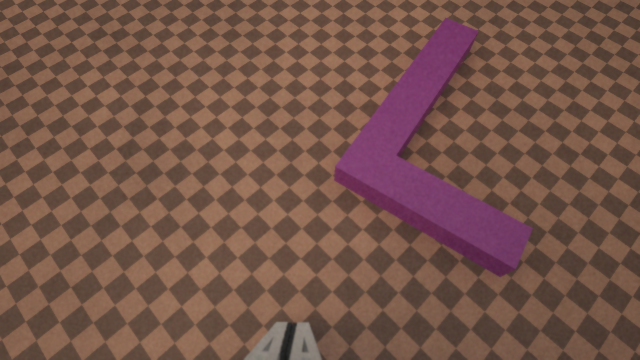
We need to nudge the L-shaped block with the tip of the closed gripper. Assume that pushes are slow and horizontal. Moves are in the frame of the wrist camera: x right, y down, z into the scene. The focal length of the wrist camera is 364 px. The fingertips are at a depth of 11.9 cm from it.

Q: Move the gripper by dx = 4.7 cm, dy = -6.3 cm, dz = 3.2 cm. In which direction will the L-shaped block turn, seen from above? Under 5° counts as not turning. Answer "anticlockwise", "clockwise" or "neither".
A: neither

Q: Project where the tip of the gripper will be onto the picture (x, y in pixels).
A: (412, 150)

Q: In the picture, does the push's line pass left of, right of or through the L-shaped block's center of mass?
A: Through it
